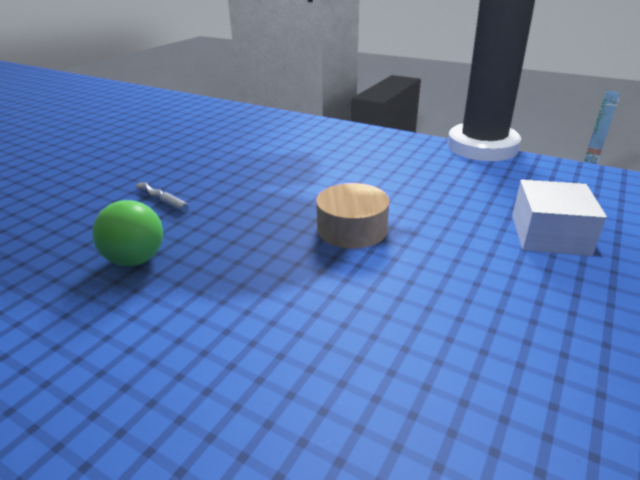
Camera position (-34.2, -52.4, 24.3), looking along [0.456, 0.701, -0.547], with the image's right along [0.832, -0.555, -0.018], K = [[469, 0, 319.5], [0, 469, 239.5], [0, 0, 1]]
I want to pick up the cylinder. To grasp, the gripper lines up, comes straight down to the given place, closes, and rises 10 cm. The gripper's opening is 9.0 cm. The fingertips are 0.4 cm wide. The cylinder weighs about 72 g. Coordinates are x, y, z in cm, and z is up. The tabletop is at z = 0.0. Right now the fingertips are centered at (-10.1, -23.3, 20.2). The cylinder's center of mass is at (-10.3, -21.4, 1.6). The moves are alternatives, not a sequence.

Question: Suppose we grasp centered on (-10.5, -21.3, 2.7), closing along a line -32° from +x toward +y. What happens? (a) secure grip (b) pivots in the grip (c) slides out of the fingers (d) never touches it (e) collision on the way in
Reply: a

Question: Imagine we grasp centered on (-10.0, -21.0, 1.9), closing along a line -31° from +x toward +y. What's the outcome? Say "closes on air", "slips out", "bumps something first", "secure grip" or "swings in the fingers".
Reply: secure grip

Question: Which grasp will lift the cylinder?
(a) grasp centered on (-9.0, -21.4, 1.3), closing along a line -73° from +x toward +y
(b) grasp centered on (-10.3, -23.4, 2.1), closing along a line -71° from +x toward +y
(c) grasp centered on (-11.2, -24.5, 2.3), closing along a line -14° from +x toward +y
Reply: (a)

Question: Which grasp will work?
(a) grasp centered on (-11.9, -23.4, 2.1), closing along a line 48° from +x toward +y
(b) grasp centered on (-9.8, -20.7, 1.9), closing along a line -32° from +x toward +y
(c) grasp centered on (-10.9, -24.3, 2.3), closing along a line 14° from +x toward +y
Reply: (b)

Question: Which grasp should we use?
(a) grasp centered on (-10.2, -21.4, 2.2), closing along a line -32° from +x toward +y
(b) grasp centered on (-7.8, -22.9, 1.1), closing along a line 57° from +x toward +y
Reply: (a)

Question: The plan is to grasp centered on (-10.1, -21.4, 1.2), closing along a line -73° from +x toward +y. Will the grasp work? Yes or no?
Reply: Yes
